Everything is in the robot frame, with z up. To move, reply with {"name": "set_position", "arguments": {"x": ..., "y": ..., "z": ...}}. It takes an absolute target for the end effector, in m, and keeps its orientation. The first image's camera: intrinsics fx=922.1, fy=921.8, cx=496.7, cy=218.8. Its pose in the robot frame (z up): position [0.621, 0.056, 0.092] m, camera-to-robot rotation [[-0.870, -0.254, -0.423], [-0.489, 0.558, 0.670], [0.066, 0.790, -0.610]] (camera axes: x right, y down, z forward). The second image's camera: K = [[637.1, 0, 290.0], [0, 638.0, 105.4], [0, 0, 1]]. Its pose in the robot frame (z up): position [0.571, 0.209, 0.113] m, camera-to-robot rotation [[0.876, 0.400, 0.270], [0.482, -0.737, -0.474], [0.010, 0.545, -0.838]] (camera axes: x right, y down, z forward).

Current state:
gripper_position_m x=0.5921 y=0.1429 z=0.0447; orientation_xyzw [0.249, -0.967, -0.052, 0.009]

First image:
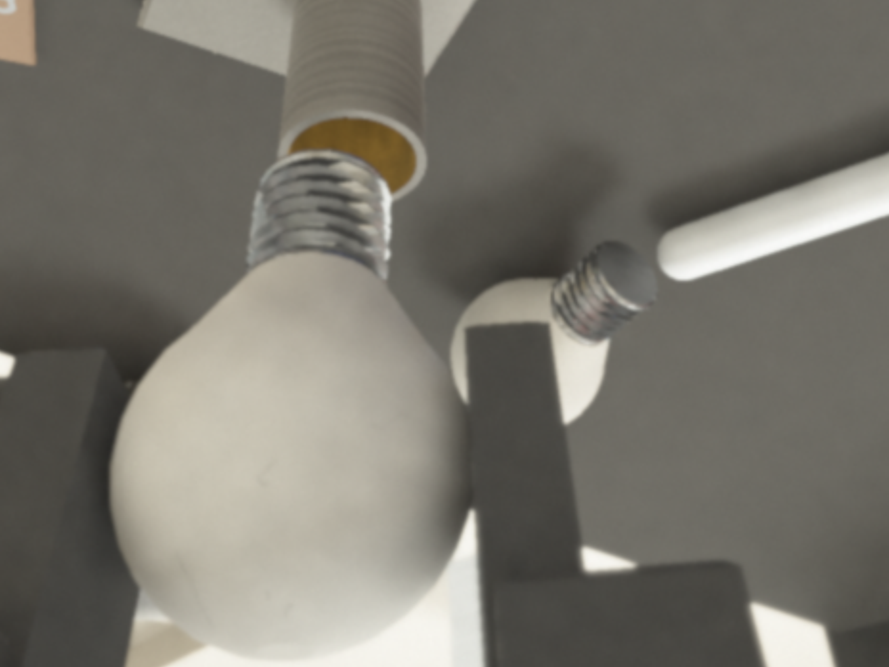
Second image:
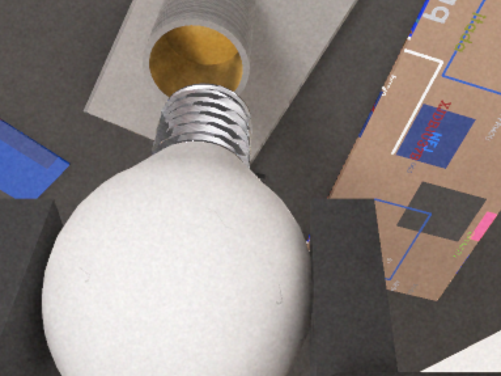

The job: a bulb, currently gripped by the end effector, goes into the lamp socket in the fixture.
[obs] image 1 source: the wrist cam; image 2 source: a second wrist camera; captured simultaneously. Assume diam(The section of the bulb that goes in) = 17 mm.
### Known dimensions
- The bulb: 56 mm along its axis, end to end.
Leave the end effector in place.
{"name": "set_position", "arguments": {"x": 0.5921, "y": 0.1429, "z": 0.0447}}
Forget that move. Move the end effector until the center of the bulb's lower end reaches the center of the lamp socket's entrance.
{"name": "set_position", "arguments": {"x": 0.5872, "y": 0.1463, "z": 0.0351}}
